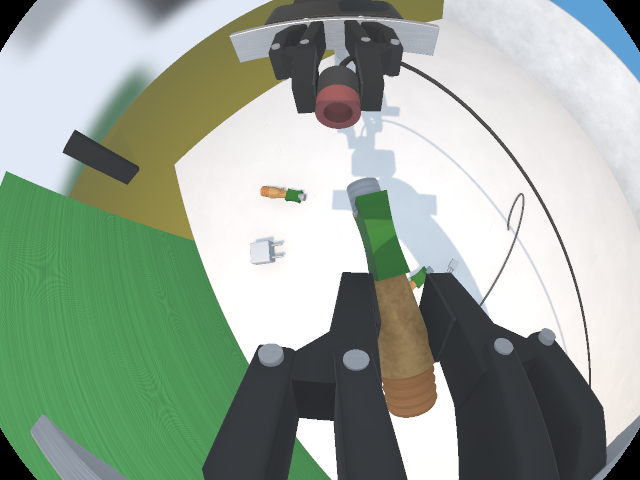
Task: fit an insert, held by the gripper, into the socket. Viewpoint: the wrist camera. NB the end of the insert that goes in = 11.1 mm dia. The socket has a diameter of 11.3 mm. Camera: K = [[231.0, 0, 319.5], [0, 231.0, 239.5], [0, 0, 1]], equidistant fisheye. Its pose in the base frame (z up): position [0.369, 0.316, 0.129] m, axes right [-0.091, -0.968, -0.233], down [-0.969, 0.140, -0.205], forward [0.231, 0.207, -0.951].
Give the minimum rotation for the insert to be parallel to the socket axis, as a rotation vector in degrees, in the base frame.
[0, 10, -14]
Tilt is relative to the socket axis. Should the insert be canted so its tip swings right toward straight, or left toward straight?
Right
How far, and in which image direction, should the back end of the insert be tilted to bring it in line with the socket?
15° to the left
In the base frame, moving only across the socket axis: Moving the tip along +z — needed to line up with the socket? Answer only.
yes
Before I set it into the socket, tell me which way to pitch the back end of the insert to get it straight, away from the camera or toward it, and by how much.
Toward the camera by 9°
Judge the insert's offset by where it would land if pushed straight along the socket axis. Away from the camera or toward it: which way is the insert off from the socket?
away
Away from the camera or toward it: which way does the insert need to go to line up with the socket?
toward
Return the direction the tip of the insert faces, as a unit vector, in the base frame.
[0.99, 0.12, 0.10]
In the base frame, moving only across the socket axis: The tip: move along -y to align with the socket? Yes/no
no
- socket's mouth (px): [338, 113]
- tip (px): [361, 184]
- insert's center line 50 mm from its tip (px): [400, 332]
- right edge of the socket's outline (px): [352, 113]
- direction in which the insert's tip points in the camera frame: [-0.23, -0.96, 0.16]
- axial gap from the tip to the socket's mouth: 31.1 mm
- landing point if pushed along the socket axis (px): [358, 119]
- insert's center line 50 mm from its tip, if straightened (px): [360, 342]
